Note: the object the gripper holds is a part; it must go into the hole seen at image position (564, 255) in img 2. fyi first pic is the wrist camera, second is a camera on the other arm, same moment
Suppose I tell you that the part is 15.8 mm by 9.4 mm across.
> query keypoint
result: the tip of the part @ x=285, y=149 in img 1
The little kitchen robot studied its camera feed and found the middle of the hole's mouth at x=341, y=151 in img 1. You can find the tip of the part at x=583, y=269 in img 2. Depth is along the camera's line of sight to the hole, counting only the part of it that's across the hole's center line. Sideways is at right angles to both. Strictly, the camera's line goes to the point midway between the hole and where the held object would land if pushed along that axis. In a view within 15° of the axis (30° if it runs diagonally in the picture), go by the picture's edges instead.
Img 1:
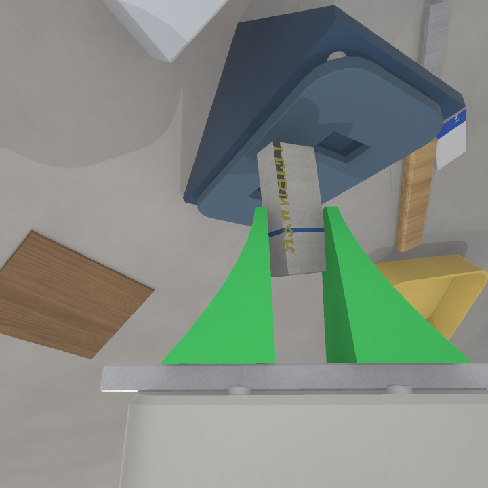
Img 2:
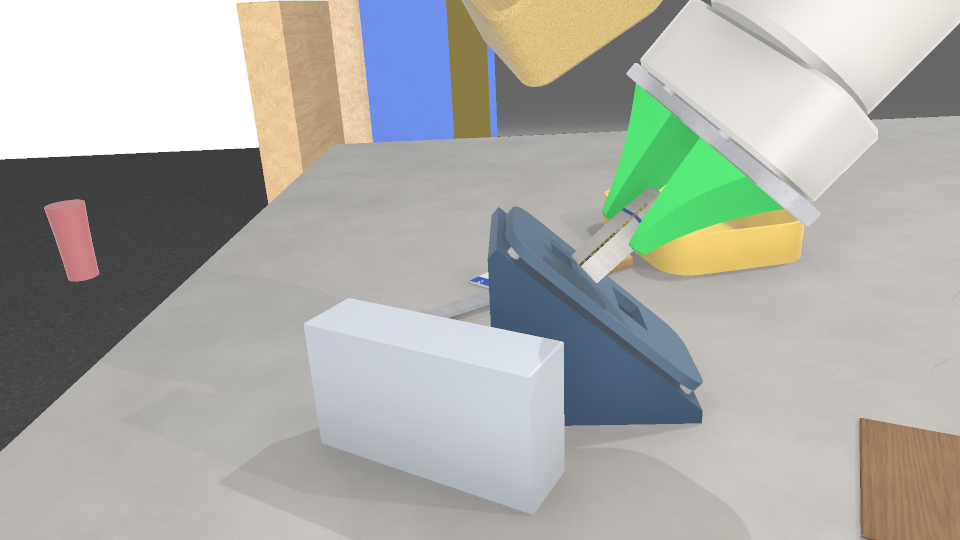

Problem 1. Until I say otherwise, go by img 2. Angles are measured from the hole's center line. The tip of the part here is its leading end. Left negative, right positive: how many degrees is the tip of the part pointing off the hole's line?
-5°
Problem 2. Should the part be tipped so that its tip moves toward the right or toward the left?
Its tip should move toward the right.
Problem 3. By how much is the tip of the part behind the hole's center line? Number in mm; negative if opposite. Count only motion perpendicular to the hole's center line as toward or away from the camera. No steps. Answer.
-21.3
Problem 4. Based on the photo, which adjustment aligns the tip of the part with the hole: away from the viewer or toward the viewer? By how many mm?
Away, 21.3 mm
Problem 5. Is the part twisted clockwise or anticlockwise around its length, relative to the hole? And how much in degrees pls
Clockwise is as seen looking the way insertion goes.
Anticlockwise, 2 degrees
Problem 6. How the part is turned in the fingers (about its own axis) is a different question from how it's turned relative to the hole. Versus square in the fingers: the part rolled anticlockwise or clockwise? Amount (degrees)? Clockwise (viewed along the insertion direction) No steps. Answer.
Clockwise, 28 degrees
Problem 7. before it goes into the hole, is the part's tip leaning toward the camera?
yes
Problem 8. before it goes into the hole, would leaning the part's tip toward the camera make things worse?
yes
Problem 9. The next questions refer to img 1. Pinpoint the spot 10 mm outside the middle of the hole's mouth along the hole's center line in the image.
x=344, y=176
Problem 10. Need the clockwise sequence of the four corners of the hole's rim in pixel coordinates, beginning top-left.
x=311, y=153, x=334, y=134, x=371, y=150, x=346, y=166
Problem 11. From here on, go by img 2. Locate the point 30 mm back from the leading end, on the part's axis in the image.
x=642, y=216
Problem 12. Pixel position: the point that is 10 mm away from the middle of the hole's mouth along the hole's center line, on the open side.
x=580, y=238
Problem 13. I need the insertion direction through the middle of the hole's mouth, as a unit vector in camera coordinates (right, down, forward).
[-0.63, 0.72, 0.30]
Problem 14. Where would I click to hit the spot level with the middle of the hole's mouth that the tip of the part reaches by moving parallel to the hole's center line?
x=573, y=280
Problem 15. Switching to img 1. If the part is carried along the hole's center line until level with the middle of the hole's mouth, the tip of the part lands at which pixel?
x=284, y=135
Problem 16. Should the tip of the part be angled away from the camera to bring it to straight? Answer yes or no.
yes
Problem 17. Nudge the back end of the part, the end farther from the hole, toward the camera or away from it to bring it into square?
Toward the camera
